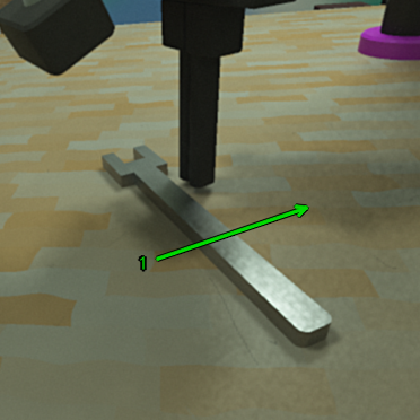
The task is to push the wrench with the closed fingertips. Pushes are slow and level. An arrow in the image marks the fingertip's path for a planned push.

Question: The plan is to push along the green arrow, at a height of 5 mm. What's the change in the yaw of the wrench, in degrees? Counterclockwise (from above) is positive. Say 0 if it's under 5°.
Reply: 43

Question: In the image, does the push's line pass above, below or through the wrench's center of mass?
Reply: Below it

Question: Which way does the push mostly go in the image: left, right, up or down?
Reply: right

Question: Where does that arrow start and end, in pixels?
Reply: From [157, 258] to [306, 207]
